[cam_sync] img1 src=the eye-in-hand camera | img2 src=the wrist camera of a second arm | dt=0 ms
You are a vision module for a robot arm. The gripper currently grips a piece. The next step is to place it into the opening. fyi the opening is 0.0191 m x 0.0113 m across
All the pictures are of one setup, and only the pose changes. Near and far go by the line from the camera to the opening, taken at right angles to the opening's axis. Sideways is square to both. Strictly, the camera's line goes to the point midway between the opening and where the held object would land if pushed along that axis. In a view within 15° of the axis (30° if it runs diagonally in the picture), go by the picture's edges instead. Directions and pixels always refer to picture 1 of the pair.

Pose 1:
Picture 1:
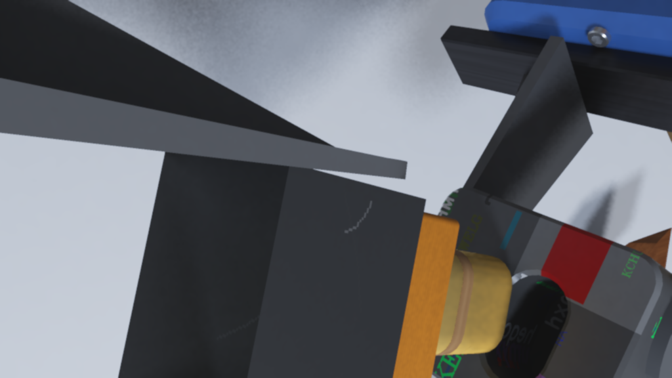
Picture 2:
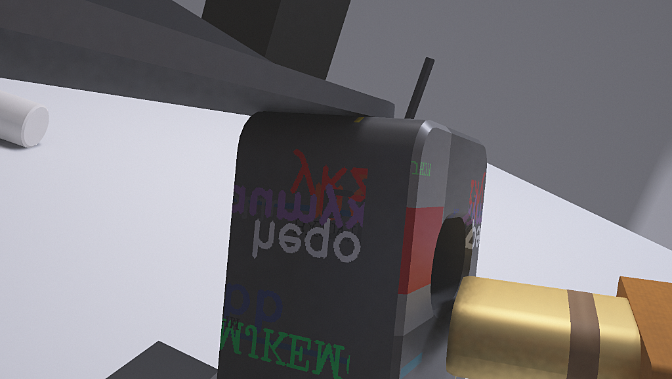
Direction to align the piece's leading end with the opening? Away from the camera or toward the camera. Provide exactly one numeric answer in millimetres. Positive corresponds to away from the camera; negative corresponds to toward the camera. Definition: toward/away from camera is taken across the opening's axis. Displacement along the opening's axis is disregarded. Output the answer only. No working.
-7.1
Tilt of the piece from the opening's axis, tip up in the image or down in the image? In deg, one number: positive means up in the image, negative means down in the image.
7
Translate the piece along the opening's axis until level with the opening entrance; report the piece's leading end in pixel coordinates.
(488, 304)
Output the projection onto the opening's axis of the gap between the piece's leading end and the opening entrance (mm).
1.2 mm

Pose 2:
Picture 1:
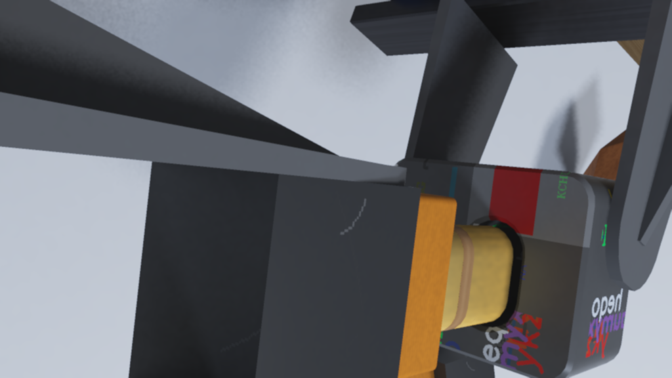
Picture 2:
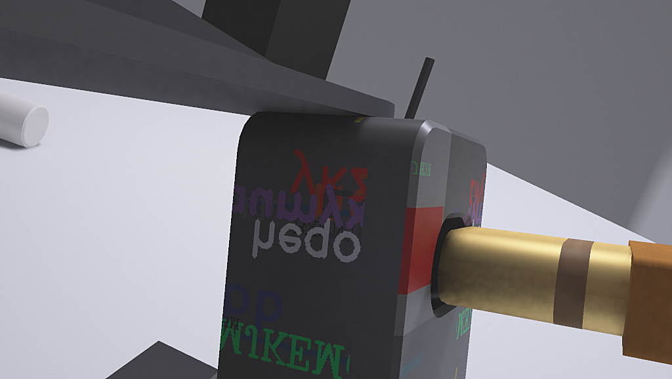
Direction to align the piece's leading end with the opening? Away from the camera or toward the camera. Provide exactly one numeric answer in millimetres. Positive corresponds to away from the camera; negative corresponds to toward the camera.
0.0
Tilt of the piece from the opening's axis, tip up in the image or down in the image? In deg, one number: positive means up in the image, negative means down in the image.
0
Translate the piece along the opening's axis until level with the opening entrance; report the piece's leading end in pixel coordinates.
(488, 273)
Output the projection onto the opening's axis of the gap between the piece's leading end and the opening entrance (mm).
0.1 mm

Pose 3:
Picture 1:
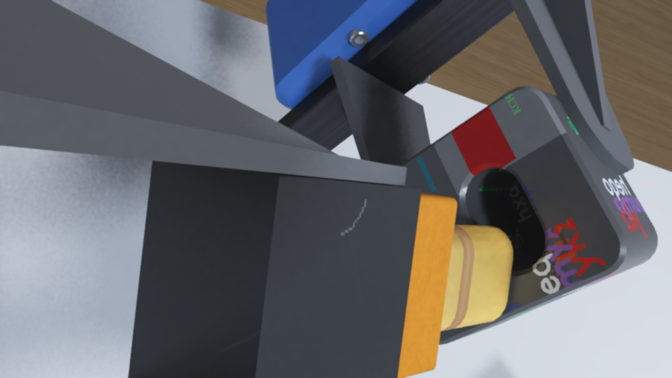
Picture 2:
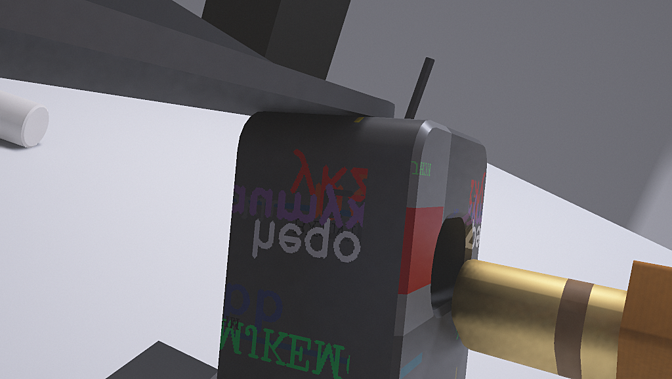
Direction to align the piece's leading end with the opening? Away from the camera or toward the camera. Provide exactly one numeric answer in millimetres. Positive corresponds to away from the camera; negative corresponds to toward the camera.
-4.0
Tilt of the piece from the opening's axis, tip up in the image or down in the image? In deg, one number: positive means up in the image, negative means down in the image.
-3
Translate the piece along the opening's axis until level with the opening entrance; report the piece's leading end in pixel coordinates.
(489, 273)
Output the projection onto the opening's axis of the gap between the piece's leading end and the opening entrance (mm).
0.7 mm

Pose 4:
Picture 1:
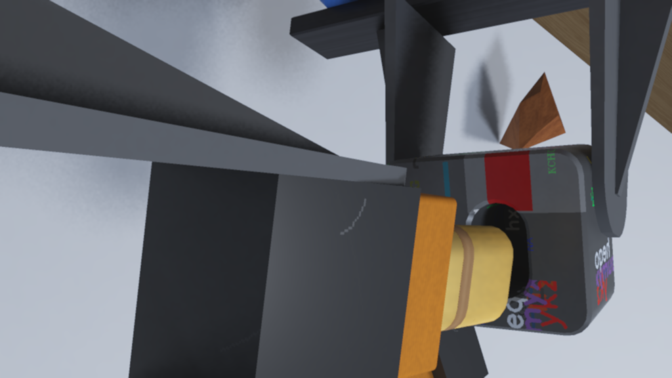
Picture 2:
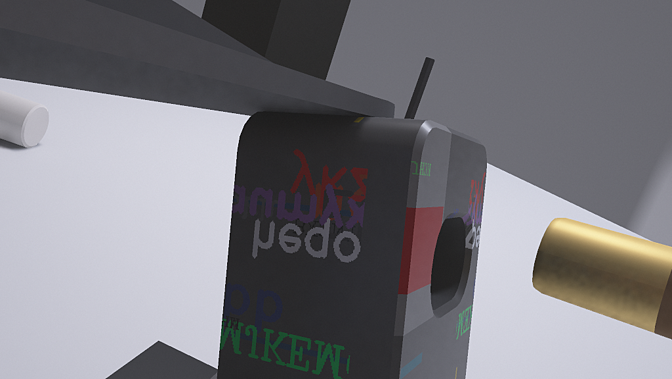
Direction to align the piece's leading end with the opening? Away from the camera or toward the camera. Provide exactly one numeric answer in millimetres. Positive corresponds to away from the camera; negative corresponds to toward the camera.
1.3
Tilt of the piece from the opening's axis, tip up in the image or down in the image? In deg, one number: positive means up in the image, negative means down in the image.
-13
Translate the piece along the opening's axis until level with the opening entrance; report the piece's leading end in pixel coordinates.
(510, 260)
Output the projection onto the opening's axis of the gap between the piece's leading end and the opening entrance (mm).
11.9 mm

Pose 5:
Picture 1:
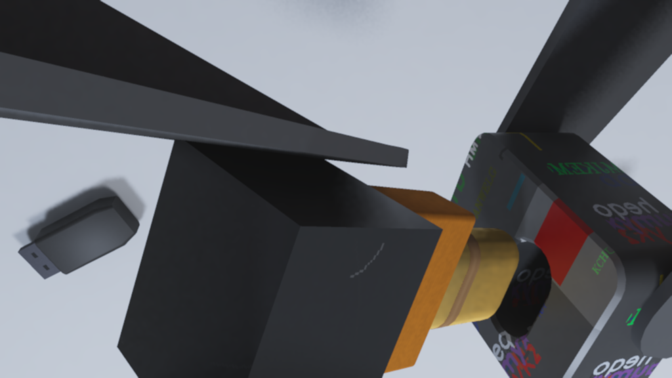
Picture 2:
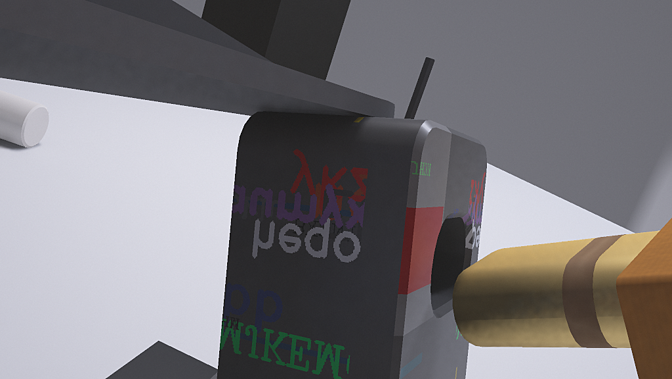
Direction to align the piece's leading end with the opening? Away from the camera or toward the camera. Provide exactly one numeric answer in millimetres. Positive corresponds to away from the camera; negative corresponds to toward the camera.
-1.0
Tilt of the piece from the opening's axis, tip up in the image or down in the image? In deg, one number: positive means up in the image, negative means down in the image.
-1
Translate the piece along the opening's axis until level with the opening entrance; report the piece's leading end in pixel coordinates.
(509, 271)
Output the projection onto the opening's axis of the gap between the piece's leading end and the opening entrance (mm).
4.8 mm
